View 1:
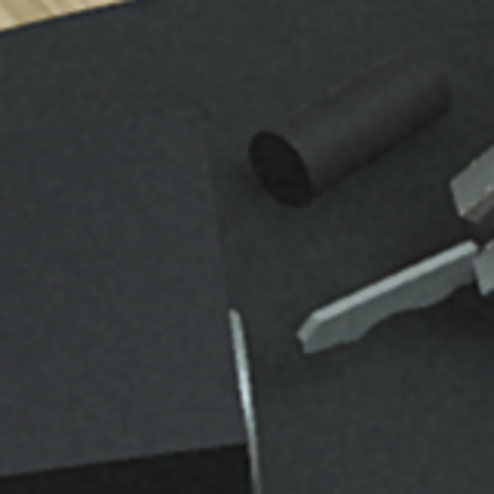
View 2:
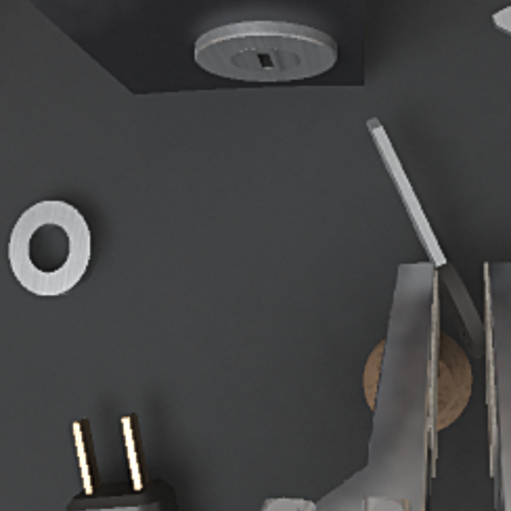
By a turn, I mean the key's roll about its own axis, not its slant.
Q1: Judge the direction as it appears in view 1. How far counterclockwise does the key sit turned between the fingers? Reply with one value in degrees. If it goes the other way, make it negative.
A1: 7
